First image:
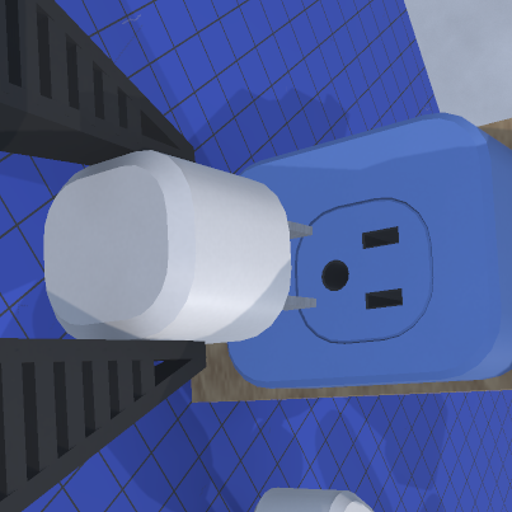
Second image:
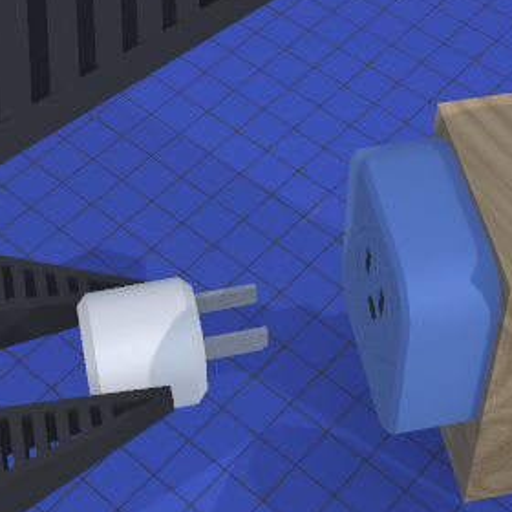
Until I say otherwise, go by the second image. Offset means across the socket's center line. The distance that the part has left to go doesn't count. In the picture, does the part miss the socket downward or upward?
It misses downward in the picture.

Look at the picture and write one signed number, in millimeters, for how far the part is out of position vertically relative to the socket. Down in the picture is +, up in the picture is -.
+3.4 mm

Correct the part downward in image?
No
